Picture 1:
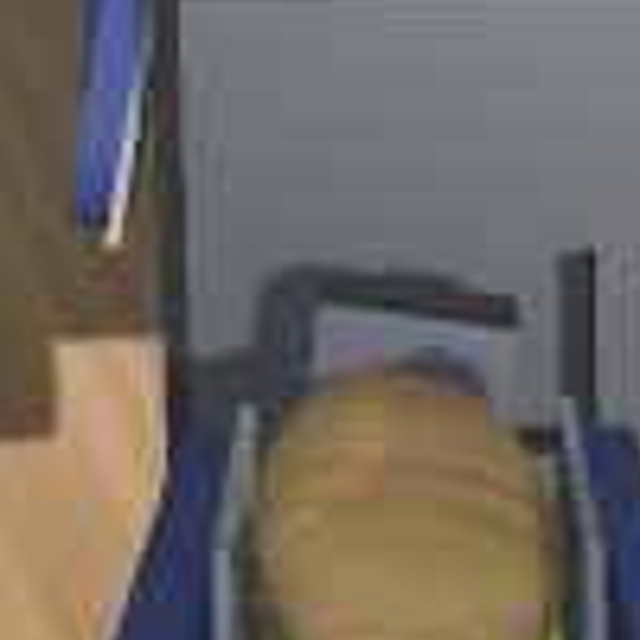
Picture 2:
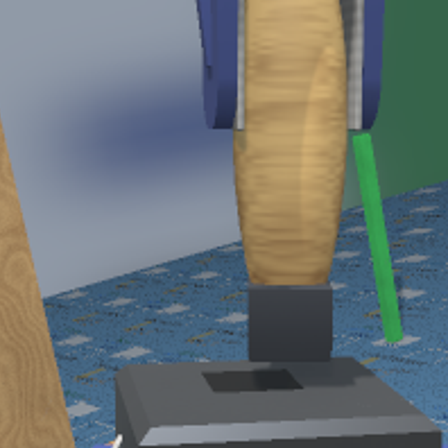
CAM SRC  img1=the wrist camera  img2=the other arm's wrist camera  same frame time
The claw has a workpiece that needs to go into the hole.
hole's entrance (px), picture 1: (491, 355)
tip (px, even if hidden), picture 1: (404, 373)
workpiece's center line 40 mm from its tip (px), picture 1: (408, 580)
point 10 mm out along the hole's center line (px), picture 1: (497, 396)
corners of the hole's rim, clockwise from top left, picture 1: (385, 255), (595, 250), (597, 454), (389, 458)
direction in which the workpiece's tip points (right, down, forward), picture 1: [0.00, -0.15, 0.99]
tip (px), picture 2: (288, 353)
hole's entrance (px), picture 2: (251, 380)
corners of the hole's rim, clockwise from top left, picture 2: (200, 372), (285, 369), (305, 389), (214, 393)
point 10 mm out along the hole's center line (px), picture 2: (251, 307)
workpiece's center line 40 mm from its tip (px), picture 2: (290, 52)
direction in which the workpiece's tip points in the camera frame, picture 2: [-0.01, 0.98, 0.18]
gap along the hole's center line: 4 mm
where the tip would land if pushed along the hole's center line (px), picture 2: (287, 378)
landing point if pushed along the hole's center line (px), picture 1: (404, 359)
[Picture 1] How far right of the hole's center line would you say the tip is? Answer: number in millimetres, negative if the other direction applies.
-5
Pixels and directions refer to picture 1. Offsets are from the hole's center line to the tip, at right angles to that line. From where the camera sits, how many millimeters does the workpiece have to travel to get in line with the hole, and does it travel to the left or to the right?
5 mm, to the right
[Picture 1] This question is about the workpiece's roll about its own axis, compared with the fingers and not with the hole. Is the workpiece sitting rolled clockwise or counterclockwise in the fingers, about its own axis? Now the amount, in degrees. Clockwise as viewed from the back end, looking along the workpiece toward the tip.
clockwise, 9.7 degrees
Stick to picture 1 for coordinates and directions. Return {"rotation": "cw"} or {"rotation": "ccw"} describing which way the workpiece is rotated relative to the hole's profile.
{"rotation": "cw"}
